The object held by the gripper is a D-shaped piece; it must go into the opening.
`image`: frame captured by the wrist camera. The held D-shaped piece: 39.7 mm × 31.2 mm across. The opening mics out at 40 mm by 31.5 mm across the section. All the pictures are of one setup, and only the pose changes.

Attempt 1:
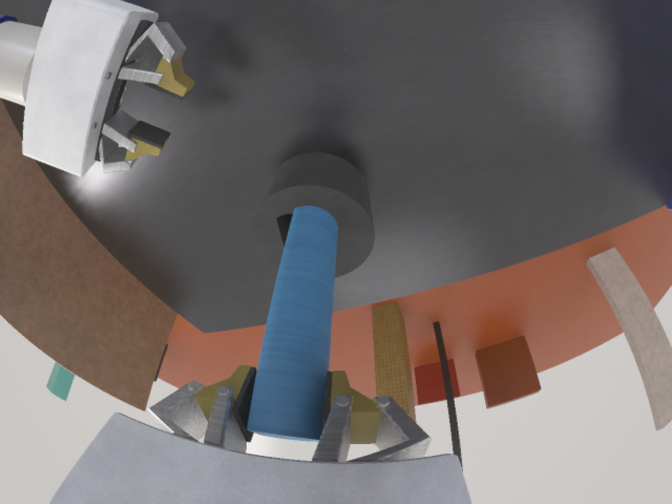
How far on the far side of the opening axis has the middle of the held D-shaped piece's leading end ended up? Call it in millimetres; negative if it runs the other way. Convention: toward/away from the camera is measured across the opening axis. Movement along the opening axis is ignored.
-19.8
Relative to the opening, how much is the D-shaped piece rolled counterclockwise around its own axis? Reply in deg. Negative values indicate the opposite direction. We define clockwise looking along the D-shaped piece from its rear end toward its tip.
-11
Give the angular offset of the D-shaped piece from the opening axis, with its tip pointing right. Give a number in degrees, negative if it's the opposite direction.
1
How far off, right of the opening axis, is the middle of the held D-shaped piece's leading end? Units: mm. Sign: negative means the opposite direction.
11.0
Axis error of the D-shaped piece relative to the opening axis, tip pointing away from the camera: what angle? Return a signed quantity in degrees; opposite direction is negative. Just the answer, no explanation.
-2

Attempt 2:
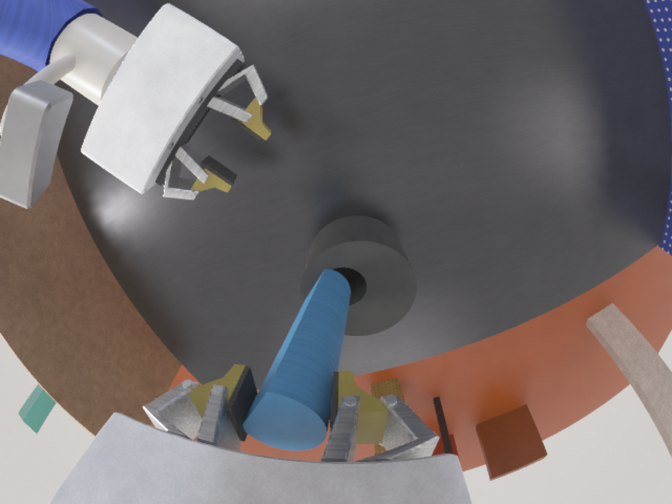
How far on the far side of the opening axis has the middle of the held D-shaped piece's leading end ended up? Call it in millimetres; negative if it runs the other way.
1.2
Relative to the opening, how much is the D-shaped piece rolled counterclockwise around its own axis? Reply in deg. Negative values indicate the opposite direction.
-32
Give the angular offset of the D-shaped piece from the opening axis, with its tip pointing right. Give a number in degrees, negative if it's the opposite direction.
5
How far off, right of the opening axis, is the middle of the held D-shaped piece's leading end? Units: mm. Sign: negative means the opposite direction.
-13.5
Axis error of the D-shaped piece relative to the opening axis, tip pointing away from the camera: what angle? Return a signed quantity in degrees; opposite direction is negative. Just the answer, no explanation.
11

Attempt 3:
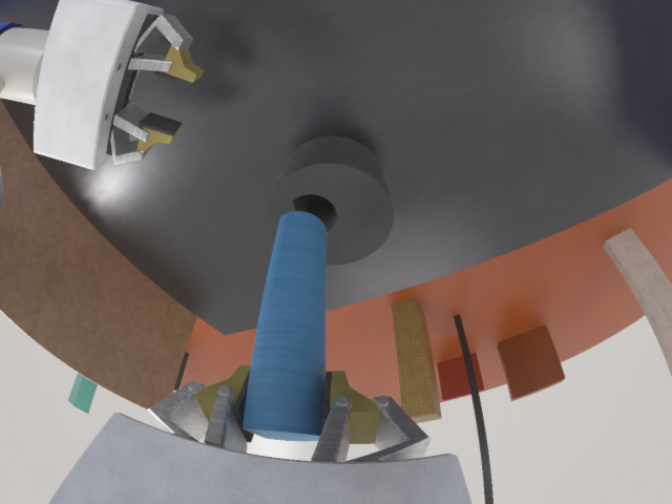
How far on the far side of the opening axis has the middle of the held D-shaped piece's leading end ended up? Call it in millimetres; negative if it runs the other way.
2.0
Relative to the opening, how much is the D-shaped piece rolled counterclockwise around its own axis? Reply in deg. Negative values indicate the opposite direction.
-7
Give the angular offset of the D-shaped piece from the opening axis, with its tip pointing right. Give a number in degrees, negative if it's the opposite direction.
-2
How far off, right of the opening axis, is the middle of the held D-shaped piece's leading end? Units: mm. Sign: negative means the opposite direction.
-6.6
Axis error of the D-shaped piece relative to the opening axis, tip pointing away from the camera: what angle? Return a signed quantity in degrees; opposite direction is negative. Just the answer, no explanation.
1

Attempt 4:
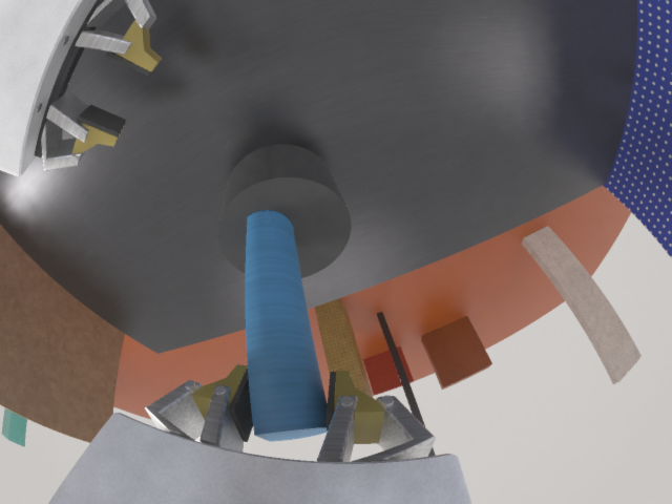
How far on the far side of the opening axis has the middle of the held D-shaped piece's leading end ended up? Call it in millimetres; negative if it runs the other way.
0.1
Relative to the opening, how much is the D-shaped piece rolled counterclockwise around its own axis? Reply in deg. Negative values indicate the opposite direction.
0
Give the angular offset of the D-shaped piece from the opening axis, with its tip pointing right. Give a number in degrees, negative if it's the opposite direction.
0
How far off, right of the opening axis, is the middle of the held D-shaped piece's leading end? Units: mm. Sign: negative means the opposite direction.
0.0
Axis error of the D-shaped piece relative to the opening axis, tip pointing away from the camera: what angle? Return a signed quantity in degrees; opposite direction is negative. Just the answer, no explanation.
0

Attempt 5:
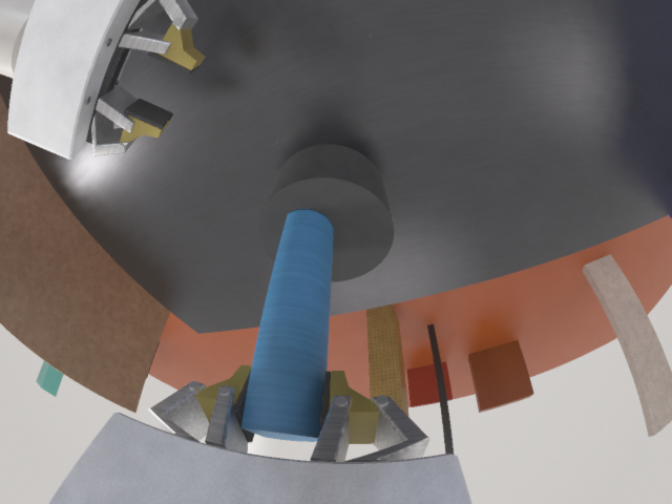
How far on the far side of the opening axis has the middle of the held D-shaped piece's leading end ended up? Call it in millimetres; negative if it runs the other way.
0.0
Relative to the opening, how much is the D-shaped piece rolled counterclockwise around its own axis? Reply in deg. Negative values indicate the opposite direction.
0
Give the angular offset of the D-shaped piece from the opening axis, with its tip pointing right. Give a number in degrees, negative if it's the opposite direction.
0
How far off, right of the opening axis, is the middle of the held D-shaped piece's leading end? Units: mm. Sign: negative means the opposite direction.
0.0
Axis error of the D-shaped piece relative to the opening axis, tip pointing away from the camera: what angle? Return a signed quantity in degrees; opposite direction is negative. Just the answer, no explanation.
0

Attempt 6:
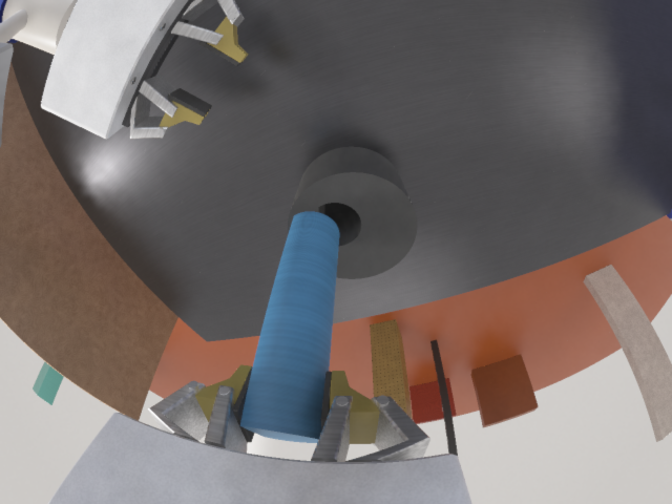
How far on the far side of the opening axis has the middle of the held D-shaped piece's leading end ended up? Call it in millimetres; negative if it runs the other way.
2.1
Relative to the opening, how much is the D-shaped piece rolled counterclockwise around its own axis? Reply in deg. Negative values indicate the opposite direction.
1
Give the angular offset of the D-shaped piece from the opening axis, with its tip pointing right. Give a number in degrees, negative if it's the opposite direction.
1
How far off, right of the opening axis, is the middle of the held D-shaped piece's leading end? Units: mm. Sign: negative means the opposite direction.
-16.0
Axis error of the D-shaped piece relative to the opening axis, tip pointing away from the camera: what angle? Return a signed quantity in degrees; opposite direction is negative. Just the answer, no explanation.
-3

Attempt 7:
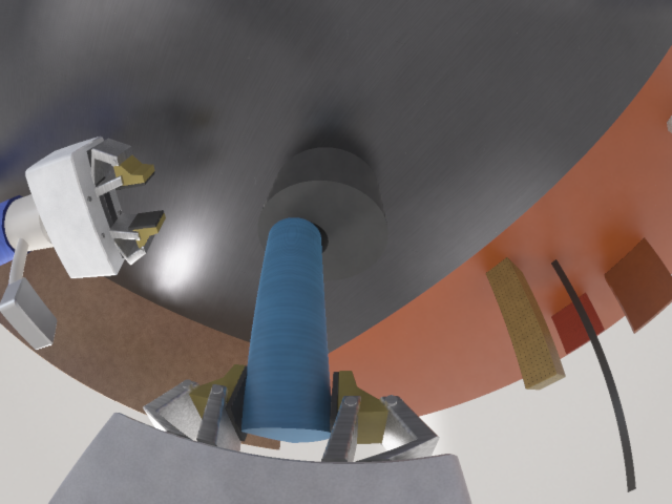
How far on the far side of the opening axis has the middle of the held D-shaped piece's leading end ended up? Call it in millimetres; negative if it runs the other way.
-5.5
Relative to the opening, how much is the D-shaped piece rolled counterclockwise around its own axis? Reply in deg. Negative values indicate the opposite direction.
-7
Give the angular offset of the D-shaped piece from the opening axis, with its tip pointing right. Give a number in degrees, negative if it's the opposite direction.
-5
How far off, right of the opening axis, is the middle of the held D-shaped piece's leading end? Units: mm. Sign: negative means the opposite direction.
-6.3
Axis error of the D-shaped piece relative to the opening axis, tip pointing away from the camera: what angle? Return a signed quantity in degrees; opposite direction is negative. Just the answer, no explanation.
5

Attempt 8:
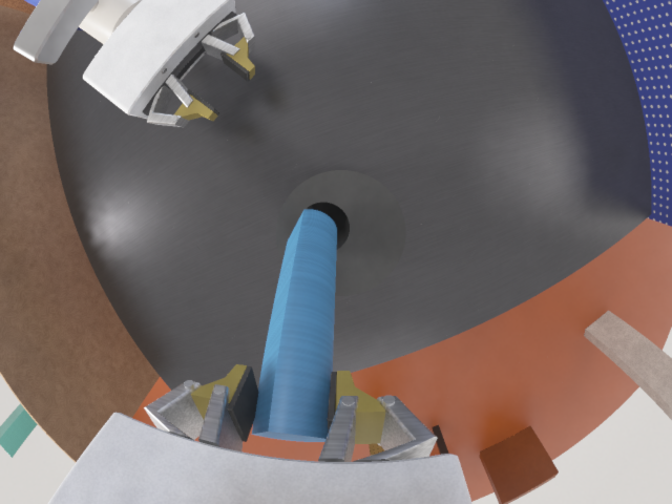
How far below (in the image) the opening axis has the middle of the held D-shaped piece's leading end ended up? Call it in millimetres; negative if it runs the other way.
0.3
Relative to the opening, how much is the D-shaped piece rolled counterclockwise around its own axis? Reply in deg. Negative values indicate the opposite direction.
-30
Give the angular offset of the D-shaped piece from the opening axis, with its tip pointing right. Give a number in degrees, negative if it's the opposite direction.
2
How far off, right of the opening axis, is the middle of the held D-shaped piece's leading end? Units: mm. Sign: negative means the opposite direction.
-9.6
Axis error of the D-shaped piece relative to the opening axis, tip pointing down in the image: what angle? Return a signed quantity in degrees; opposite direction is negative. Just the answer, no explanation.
-27
